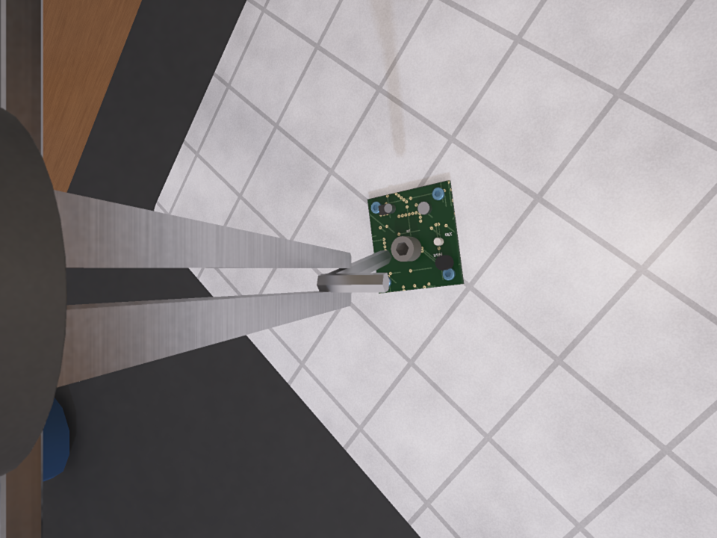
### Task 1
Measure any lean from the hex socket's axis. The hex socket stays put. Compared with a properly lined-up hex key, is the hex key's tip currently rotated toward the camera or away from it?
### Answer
The tip is rotated 10° away from the camera.
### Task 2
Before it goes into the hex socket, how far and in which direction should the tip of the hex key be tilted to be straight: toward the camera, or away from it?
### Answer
10° toward the camera
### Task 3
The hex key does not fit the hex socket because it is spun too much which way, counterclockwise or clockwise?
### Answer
clockwise
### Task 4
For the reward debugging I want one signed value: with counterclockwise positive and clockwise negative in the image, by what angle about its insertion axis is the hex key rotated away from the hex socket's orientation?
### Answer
-7°
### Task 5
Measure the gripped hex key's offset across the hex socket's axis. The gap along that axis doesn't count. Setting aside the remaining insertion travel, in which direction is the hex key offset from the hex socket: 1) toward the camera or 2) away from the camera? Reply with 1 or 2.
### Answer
1
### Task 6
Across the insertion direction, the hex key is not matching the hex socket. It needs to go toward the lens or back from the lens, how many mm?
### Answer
Back from the lens, 3.6 mm.
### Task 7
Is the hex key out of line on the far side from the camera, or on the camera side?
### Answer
On the camera side, 3.6 mm.
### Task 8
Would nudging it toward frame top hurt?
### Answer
No
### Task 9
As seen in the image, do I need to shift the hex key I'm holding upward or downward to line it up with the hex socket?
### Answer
upward
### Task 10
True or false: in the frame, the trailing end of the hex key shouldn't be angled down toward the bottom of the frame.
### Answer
True
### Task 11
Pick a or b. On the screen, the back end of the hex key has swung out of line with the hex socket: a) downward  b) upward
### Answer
a
